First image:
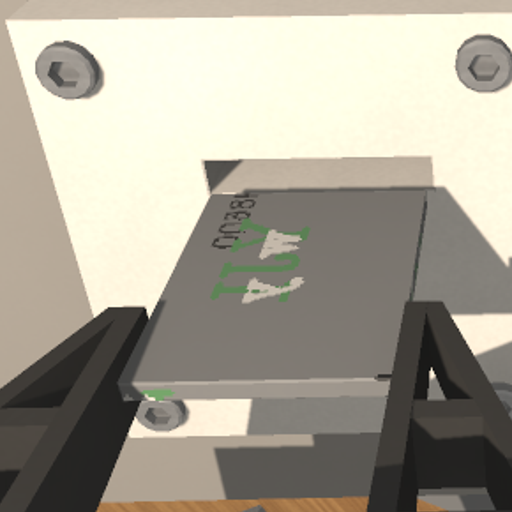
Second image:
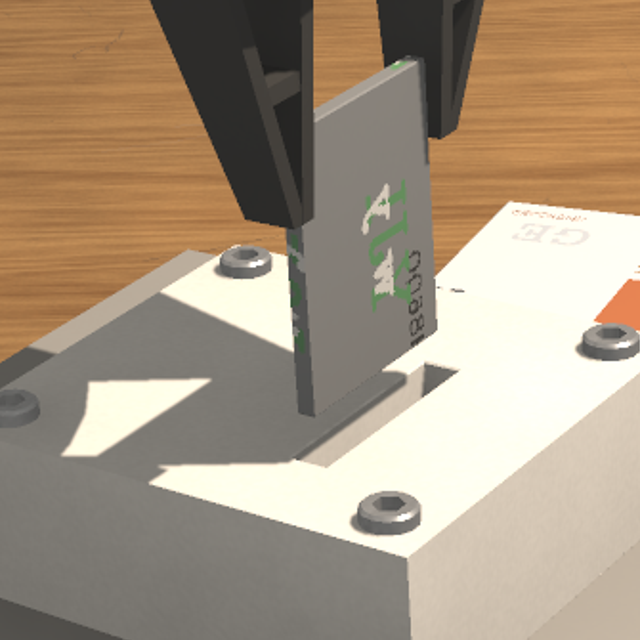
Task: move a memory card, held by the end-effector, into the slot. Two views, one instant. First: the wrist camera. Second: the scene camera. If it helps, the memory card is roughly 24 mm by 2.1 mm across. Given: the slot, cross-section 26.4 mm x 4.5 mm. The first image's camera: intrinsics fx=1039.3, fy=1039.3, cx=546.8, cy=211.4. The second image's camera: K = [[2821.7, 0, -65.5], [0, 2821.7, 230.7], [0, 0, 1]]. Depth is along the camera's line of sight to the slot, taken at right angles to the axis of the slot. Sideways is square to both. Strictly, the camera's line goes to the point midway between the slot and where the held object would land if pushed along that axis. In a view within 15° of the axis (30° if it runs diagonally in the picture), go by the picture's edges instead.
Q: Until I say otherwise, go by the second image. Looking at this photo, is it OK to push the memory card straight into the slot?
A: Yes. It's lined up and straight, so push it straight in.
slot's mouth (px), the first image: (319, 176)
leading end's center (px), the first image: (320, 199)
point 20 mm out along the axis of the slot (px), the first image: (286, 275)
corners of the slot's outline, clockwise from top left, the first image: (202, 161), (431, 157), (434, 191), (209, 194)
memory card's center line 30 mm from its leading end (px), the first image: (263, 375)
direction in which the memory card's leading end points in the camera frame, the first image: [-0.02, -0.53, 0.85]
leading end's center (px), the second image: (369, 372)
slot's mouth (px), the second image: (376, 412)
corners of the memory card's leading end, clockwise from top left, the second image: (298, 414), (421, 328), (437, 332), (315, 418)
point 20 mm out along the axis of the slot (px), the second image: (367, 242)
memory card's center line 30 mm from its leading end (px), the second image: (354, 110)
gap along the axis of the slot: 5.2 mm
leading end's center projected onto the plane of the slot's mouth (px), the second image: (372, 415)
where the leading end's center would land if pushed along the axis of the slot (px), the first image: (327, 176)
